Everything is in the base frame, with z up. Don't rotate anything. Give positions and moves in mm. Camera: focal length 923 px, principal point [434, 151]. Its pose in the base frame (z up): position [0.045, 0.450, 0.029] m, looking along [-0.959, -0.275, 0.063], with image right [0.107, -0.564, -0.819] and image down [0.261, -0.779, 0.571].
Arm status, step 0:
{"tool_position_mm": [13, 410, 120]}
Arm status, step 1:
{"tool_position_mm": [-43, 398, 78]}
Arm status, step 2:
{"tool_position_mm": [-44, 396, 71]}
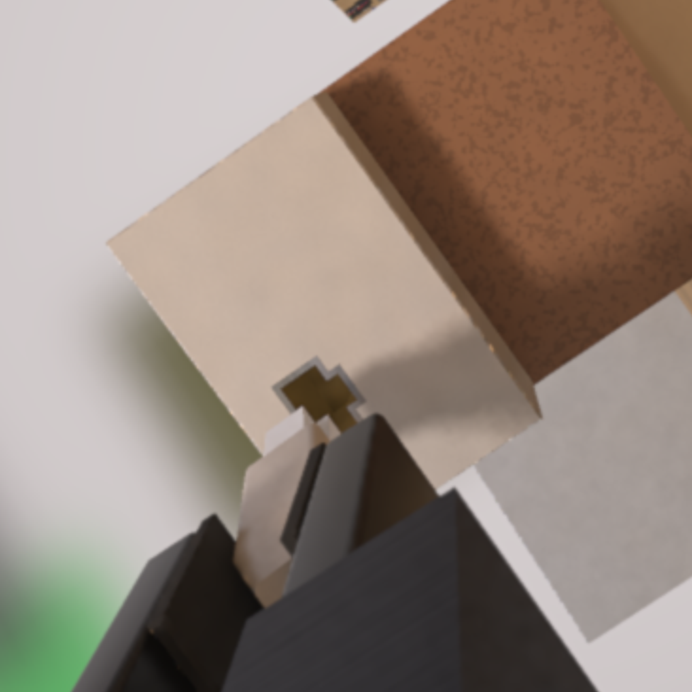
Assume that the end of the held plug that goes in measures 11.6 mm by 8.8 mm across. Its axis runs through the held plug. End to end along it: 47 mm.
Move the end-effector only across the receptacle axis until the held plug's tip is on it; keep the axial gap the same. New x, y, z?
[-44, 397, 70]
